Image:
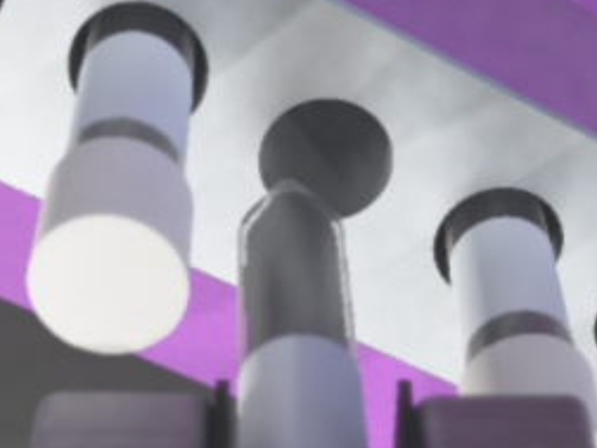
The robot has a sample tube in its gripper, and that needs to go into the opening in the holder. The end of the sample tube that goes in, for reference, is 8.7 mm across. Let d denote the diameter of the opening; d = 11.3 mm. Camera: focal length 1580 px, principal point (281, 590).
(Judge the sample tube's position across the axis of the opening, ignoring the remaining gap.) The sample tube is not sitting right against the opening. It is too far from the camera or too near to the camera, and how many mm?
Too far from the camera, by 1.9 mm.
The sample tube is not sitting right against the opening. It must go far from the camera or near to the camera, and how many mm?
Near to the camera, by 1.9 mm.
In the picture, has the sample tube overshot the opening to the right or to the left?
It has overshot to the left.
